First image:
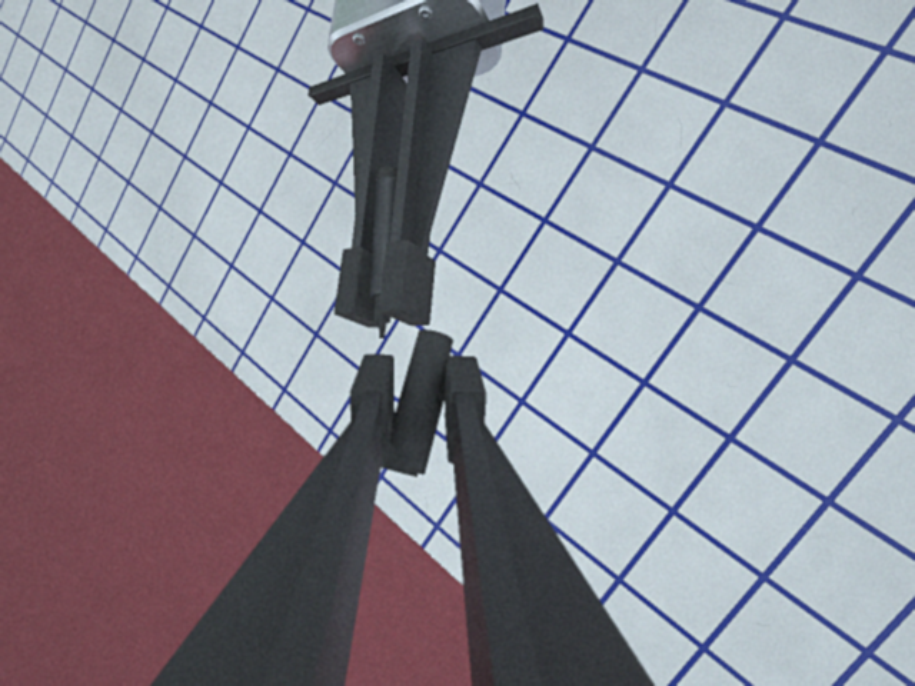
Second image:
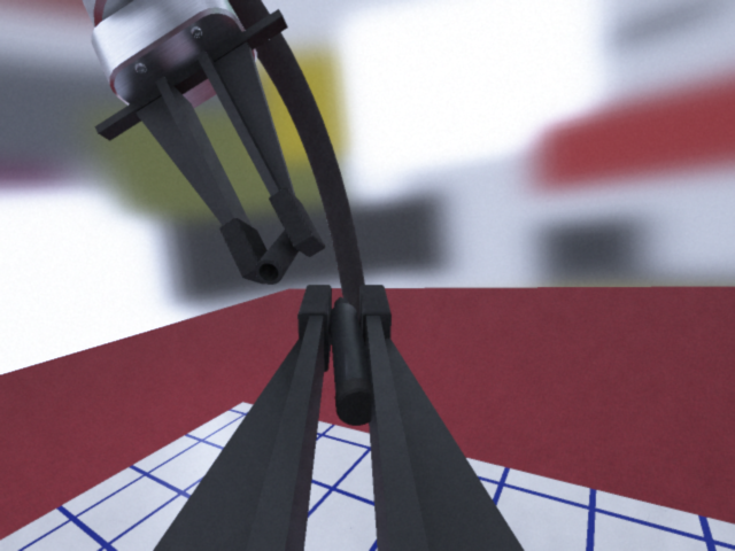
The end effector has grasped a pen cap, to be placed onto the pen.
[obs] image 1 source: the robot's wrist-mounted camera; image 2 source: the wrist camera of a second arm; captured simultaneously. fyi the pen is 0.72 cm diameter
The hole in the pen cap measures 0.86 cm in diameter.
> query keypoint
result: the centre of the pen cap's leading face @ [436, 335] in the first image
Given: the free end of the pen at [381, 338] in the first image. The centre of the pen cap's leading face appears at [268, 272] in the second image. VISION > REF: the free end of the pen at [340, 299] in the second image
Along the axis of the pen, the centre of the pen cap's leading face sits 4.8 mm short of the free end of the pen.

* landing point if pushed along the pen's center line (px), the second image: [267, 275]
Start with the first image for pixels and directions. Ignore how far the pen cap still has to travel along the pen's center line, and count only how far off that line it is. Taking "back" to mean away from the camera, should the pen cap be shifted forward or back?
back
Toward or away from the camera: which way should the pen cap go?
Away from the camera
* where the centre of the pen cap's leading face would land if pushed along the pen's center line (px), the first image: [436, 321]
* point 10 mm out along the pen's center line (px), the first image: [380, 363]
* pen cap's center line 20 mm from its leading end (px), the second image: [281, 253]
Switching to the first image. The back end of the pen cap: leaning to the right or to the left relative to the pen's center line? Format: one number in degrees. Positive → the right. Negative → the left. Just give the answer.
-14
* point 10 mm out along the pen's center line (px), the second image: [339, 291]
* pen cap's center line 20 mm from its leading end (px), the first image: [420, 393]
